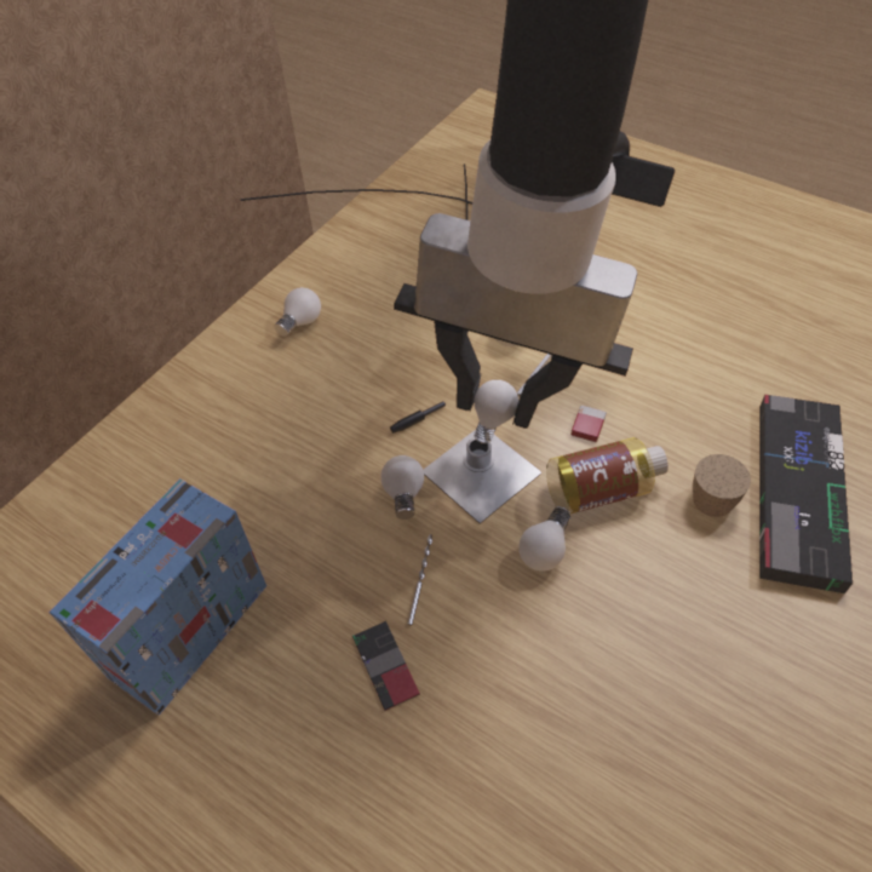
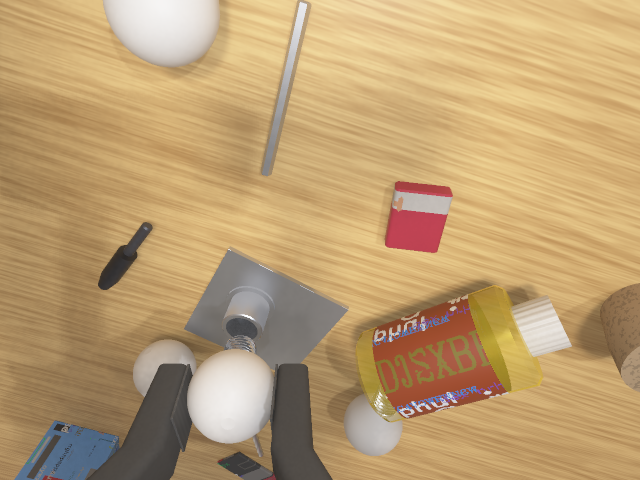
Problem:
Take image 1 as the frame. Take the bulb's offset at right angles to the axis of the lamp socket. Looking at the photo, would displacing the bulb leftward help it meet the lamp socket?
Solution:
Yes
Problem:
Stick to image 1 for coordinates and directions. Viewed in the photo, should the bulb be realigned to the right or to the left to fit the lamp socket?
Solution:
Left
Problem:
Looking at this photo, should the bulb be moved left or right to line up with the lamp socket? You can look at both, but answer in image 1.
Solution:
It should be moved left.
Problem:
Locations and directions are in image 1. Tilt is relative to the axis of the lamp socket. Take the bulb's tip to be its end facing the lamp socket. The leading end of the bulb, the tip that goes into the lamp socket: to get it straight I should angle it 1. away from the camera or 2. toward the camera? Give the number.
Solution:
1
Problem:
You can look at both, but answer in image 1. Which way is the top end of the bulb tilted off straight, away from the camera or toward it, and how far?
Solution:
Away from the camera, 17 degrees
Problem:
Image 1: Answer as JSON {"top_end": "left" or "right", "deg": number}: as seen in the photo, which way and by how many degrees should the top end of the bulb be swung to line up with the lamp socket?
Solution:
{"top_end": "left", "deg": 17}
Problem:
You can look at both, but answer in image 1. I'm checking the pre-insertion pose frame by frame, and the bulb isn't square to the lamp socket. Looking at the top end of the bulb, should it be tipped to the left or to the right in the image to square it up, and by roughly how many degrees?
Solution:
To the left, about 17°
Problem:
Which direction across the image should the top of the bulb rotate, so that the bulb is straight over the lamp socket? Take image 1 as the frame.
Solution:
Left
